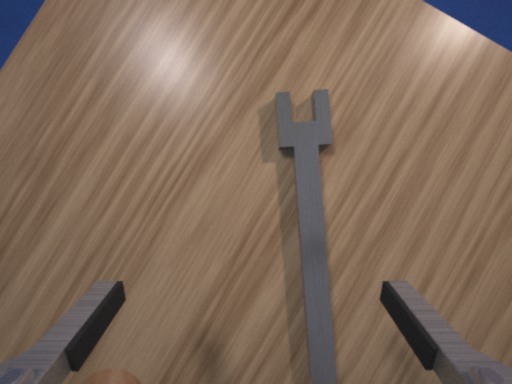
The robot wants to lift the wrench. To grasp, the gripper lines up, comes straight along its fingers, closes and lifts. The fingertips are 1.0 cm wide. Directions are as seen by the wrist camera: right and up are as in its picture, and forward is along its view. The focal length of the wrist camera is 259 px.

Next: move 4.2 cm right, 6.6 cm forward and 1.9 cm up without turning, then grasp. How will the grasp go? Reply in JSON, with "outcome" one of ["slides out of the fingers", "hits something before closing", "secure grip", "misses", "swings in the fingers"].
{"outcome": "secure grip"}

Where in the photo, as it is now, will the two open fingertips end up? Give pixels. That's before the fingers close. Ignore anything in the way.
(236, 225) and (394, 225)

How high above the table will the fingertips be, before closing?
0.6 cm

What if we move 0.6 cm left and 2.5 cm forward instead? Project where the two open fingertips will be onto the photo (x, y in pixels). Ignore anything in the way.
(136, 272) and (345, 272)

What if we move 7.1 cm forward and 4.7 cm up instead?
(176, 183) and (331, 183)

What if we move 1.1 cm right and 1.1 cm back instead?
(140, 300) and (423, 300)

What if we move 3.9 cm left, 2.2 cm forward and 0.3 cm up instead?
(68, 268) and (282, 268)
